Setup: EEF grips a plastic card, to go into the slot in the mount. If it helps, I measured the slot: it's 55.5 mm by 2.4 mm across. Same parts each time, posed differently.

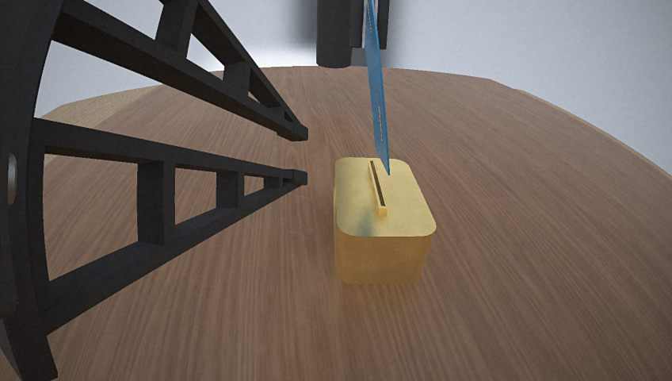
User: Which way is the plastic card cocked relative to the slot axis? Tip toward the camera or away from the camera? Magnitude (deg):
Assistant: 9 deg toward
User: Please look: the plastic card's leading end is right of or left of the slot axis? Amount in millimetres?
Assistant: 1.4 mm right
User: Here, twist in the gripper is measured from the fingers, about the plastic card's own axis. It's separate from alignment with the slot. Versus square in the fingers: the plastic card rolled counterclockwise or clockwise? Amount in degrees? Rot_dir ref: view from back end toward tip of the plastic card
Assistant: 1 deg clockwise
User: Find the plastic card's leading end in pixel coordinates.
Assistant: (381, 160)
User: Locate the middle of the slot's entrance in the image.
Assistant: (376, 180)

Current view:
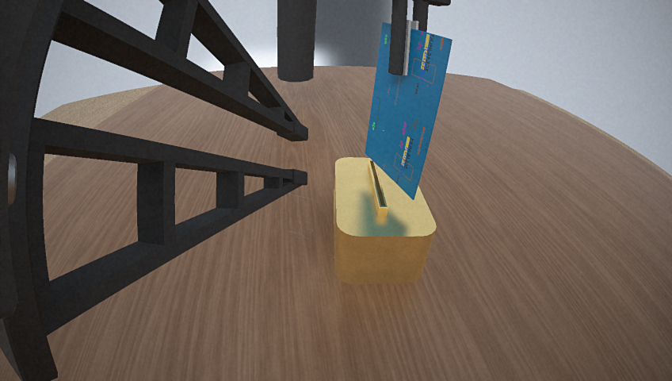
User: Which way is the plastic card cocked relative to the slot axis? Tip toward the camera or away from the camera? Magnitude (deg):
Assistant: 4 deg away
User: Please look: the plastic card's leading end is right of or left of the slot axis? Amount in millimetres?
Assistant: 5.8 mm right
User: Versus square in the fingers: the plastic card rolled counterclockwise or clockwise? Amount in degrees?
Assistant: 12 deg counterclockwise
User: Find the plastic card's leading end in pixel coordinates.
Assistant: (387, 174)
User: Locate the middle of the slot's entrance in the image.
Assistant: (376, 180)

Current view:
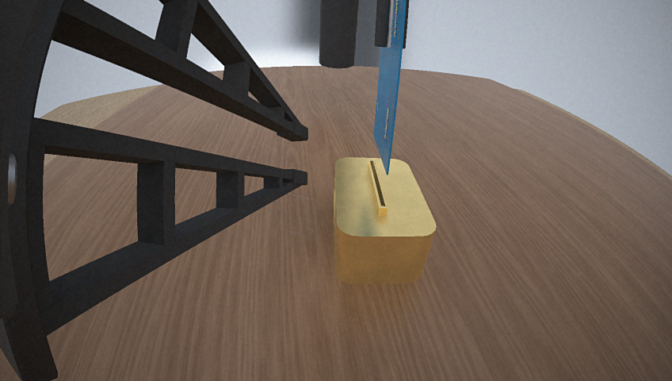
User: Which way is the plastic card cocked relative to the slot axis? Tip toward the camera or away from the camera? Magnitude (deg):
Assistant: 0 deg
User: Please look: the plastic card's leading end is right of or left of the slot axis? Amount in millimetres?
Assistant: 0.0 mm
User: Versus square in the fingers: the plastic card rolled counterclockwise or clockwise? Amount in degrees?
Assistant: 0 deg
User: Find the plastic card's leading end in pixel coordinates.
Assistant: (379, 153)
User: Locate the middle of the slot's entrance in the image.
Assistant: (376, 180)

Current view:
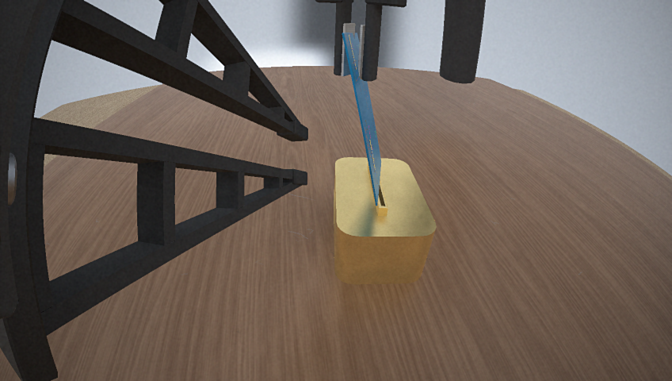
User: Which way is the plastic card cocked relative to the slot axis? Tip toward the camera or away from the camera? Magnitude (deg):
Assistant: 1 deg toward
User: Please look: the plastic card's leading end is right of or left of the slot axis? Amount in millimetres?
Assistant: 1.5 mm right
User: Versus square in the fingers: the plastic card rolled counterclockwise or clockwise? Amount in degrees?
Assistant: 25 deg counterclockwise
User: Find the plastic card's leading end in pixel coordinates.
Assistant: (379, 181)
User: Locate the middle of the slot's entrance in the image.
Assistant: (376, 180)

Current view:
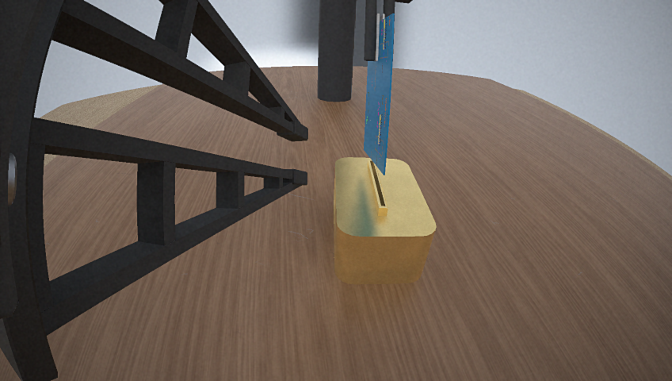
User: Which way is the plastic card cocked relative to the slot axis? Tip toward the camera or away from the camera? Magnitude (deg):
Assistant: 9 deg toward
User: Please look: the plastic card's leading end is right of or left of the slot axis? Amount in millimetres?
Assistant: 3.8 mm left
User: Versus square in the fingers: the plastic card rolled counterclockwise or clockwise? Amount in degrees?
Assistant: 6 deg counterclockwise
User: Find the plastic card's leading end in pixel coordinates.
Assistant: (372, 161)
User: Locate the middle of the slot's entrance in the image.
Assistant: (376, 180)
